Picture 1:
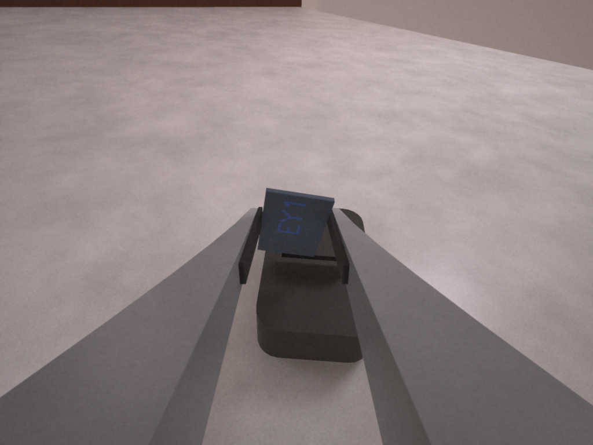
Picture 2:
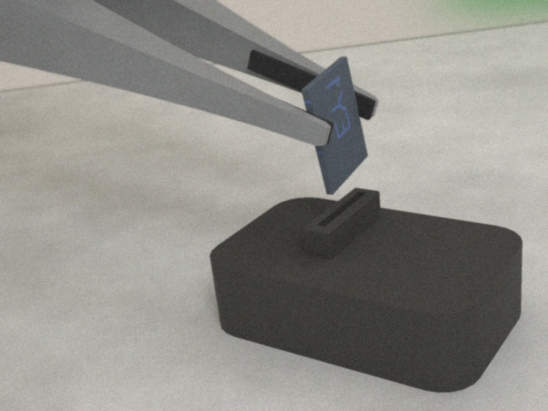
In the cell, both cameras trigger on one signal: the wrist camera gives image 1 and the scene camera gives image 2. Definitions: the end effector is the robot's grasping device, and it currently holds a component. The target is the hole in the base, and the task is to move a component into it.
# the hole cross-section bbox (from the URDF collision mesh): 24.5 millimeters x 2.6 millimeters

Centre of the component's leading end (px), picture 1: (286, 251)
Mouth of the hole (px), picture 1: (309, 257)
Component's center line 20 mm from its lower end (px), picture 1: (294, 218)
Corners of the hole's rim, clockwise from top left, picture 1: (281, 252), (336, 256), (337, 261), (281, 257)
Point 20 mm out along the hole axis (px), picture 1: (314, 222)
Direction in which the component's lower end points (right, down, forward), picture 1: [-0.18, 0.68, 0.71]
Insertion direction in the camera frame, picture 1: [-0.06, 0.75, 0.65]
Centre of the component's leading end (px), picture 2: (348, 174)
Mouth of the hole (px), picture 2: (342, 208)
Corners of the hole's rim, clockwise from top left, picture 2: (316, 225), (358, 191), (366, 192), (324, 226)
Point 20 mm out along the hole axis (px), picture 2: (337, 141)
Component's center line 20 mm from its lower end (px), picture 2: (333, 112)
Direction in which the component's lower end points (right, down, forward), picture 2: [0.24, 0.87, 0.44]
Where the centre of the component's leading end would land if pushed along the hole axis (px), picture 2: (349, 193)
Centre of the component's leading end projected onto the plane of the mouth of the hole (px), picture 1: (285, 261)
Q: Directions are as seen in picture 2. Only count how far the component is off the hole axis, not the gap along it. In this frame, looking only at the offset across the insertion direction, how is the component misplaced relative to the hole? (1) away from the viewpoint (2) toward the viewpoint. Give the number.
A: 1
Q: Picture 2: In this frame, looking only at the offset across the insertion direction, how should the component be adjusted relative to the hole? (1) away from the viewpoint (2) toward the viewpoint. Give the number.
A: 2
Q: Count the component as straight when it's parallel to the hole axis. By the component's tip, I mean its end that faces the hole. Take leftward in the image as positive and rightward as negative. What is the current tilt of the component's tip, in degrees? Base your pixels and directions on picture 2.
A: -8°
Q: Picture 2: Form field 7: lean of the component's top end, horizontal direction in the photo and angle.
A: Left, 8°
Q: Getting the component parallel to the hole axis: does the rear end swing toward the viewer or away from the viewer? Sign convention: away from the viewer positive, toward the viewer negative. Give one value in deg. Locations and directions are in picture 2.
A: 4
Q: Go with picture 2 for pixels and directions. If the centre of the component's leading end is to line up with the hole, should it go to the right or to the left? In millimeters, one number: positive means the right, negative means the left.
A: -2.3
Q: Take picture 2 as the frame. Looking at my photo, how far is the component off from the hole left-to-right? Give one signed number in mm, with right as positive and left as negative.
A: +2.3 mm
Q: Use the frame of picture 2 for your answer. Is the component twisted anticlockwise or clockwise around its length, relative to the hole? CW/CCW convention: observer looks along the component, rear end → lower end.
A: Anticlockwise
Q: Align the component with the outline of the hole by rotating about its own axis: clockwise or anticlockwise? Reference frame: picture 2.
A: Clockwise
